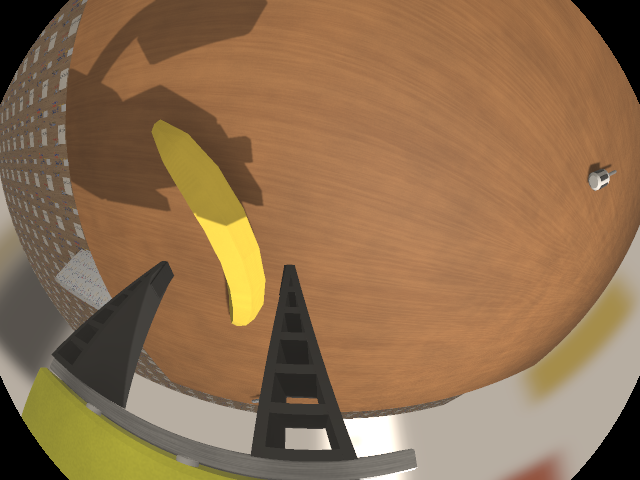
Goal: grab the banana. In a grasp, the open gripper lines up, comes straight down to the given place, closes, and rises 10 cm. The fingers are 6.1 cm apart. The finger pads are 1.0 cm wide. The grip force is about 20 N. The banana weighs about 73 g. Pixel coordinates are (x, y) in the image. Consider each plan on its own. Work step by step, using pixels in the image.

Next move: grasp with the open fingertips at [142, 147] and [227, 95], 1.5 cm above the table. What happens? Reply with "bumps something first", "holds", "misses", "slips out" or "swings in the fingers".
Way in: clear.
The fingers overlap it by 0.2 cm from their tips.
They meet a corner or a slope.
That's too steep for friction to hold.
Answer: slips out

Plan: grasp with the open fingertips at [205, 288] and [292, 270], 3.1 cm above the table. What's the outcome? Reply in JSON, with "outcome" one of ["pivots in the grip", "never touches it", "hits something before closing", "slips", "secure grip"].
Way in: clear.
Between the pads: nothing. They close 0.6 cm short of it.
Answer: {"outcome": "never touches it"}

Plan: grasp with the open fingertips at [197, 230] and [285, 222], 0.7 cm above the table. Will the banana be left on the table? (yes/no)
Way in: clear.
The fingers overlap it by 1.8 cm from their tips.
Width at the pads: 2.9 cm
Once gripped, the pads press on it about 5° from head-on.
Weight: about 73 g
Center of mass: [225, 249], 1.5 cm horizontally from the middle of where it's gripped
The pads can hold that.
Answer: no

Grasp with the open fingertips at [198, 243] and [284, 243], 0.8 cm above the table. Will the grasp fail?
Way in: clear.
The fingers overlap it by 1.8 cm from their tips.
Width at the pads: 2.9 cm
Once gripped, the pads press on it about 5° from head-on.
Weight: about 73 g
Center of mass: [225, 249], 0.9 cm horizontally from the middle of where it's gripped
The pads can hold that.
Answer: No

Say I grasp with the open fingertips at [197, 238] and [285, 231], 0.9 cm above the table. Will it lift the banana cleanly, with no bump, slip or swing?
Way in: clear.
The fingers overlap it by 1.6 cm from their tips.
Width at the pads: 2.9 cm
Once gripped, the pads press on it about 5° from head-on.
Weight: about 73 g
Center of mass: [225, 249], 1.1 cm horizontally from the middle of where it's gripped
The pads can hold that.
Answer: Yes
